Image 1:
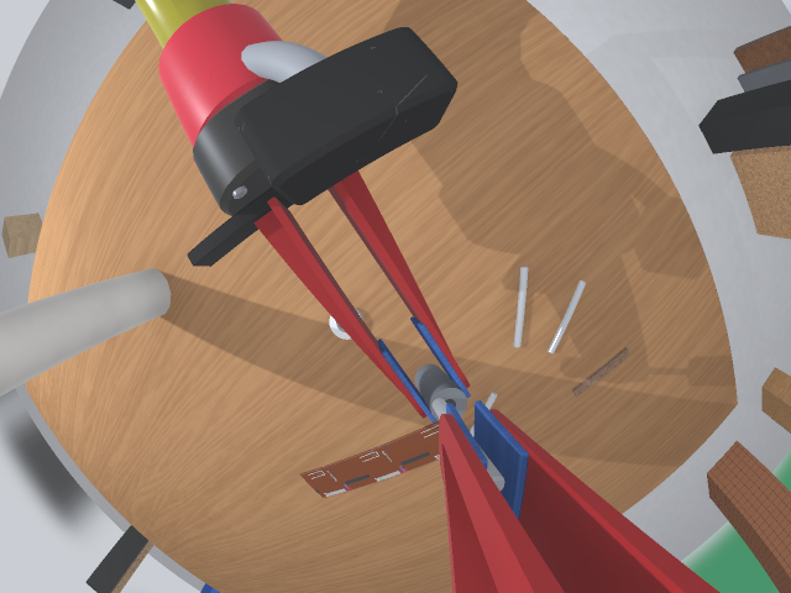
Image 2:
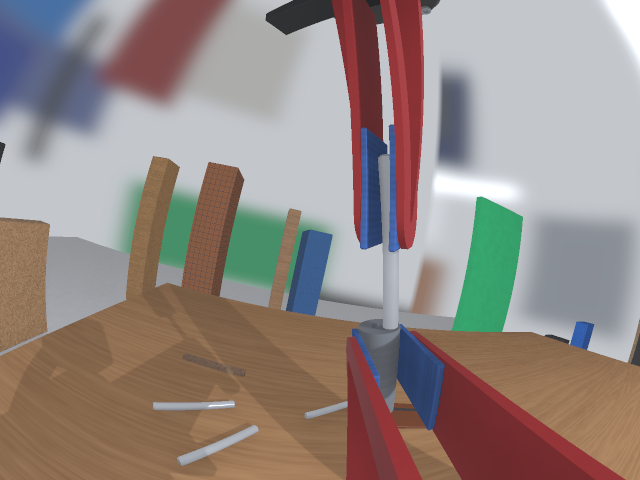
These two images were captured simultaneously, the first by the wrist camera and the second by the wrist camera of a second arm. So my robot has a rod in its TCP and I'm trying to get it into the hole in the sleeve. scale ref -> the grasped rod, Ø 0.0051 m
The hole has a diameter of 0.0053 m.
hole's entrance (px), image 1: (449, 405)
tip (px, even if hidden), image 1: (438, 403)
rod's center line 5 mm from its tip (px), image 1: (441, 408)
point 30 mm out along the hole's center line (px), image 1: (476, 442)
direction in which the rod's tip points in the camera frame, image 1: [-0.10, -0.02, 0.99]
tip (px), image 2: (390, 328)
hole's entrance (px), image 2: (379, 326)
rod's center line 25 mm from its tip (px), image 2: (390, 252)
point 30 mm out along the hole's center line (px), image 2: (379, 237)
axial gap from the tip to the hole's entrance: 0.2 mm
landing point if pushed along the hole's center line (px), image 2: (390, 328)
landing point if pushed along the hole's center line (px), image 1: (438, 403)
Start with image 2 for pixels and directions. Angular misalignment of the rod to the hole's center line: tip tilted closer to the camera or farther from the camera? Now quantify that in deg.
1.5° farther
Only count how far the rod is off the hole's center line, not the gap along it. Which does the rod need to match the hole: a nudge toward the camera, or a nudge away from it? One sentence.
It needs a nudge away from the camera.
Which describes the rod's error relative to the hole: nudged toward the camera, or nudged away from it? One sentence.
It's nudged toward the camera.
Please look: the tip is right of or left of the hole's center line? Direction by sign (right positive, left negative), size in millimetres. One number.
3.7
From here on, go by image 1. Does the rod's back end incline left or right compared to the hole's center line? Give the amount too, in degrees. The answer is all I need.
0.4° left
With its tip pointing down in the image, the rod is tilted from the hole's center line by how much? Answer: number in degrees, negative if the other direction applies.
1.4
